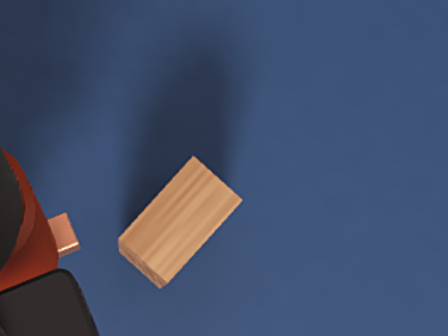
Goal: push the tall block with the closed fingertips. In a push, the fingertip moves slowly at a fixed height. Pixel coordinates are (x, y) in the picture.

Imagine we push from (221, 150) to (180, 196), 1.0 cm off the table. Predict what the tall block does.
It slides, and turns counterclockwise by about 10° (seen from above).
